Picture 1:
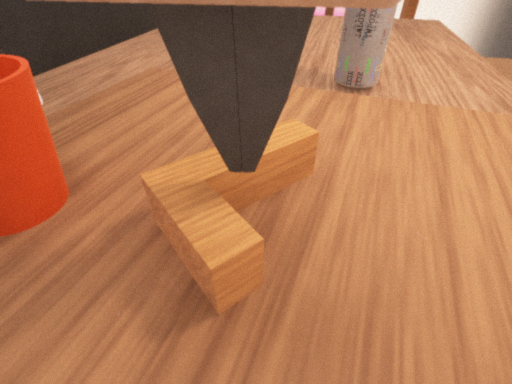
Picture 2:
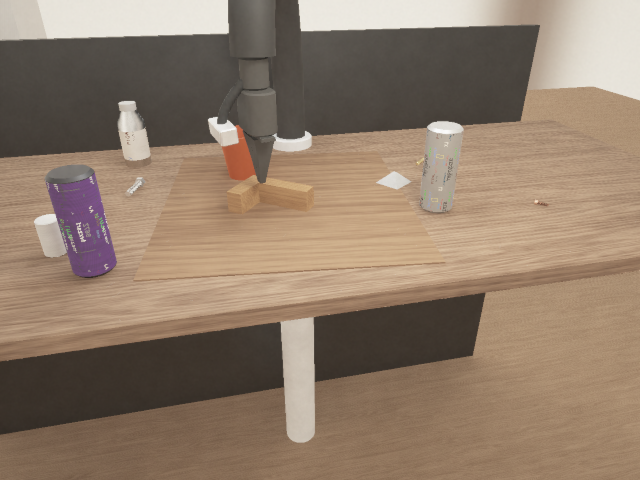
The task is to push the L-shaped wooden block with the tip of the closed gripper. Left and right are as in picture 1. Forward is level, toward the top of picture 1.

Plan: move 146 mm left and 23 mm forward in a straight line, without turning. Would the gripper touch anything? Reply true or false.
true
